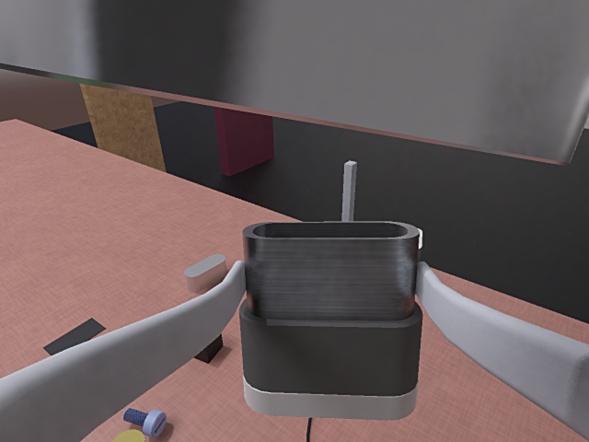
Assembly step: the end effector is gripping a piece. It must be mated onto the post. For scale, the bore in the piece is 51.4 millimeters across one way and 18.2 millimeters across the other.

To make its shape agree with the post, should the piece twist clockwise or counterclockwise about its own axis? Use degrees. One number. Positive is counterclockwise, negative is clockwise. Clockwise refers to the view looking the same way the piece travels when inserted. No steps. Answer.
-27
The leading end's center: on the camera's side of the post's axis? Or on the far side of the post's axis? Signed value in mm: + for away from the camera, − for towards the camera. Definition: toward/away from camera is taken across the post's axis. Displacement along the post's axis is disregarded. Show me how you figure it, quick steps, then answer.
Leading end at (328, 122), post at (329, 229)
Gap along the axis ≈ 31.2 mm
Pushed straight on, it lands at (328, 390)
Its miss has a component of 133.6 px towards the camera
Scale that way ≈ 2.02 px/mm
Offset = 133.6 / 2.02 = 66.1 mm
Answer: -66.1
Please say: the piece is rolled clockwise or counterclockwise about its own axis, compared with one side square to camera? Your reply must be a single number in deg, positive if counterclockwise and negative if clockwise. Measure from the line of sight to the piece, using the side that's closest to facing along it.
29
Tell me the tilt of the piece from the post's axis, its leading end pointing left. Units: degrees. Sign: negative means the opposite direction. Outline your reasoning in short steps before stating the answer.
Leading end at (328, 122)
10 mm back along its center line: (351, 10)
If it were straight, that would be at (329, 8)
The difference has a component of 21.9 px right
At about 11.14 px/mm, that's 21.9 / 11.14 = 2.0 mm
Its back end leans asin(2.0 / 10) = 12° that way, so its leading end points left
Answer: 12
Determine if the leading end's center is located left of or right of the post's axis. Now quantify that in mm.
0.0 mm
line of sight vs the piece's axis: 89°
